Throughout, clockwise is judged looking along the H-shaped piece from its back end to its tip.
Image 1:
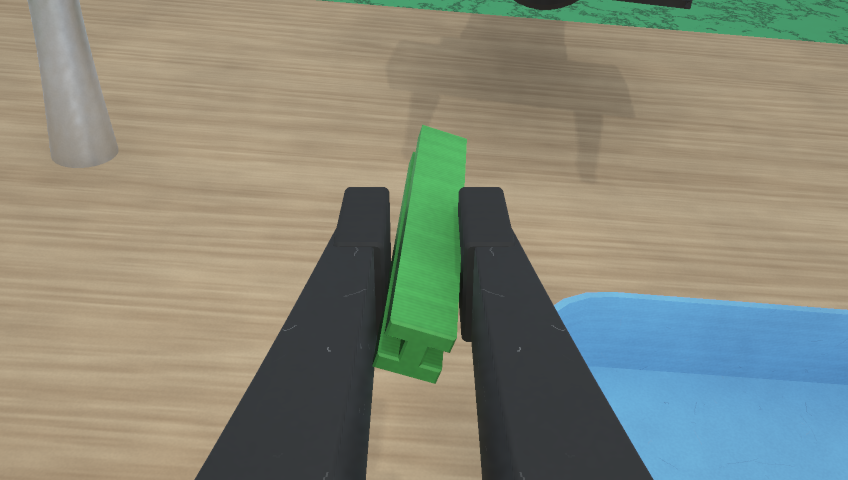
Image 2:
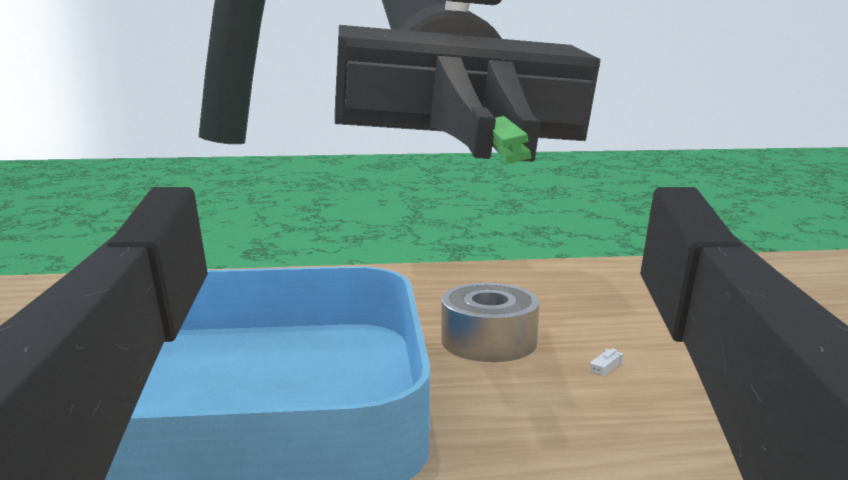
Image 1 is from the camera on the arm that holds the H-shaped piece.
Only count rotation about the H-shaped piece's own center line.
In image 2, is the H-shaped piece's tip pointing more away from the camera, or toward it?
toward
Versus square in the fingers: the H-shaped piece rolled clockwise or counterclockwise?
clockwise
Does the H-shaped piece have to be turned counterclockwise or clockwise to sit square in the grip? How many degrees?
17° counterclockwise
